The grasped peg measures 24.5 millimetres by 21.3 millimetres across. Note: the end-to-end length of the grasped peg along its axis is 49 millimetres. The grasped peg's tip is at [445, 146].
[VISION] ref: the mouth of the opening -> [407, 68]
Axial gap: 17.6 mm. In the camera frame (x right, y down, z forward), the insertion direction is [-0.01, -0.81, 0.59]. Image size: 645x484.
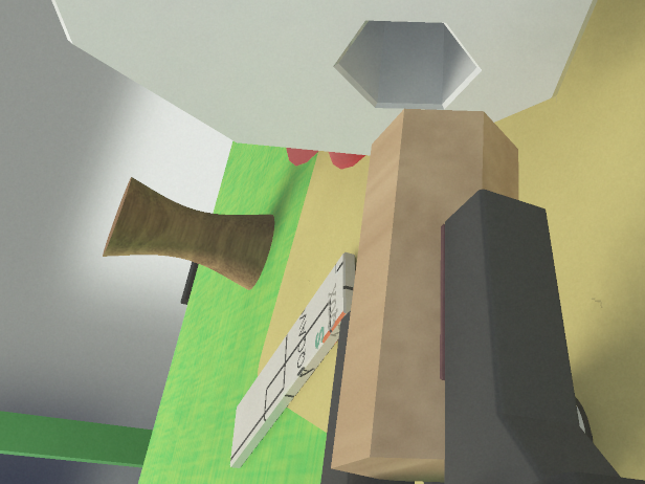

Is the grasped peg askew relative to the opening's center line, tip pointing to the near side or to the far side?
Near side

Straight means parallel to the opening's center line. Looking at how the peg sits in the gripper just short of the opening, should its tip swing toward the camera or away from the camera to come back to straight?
Its tip should swing 4° away from the camera.

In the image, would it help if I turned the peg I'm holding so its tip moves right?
No
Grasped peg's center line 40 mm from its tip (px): [430, 395]
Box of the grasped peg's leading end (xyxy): [375, 108, 514, 179]
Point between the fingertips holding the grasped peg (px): [430, 272]
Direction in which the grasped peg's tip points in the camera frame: [0.02, -0.84, 0.54]
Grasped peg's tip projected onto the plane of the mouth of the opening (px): [446, 68]
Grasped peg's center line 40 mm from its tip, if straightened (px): [439, 390]
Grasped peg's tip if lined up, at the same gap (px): [402, 147]
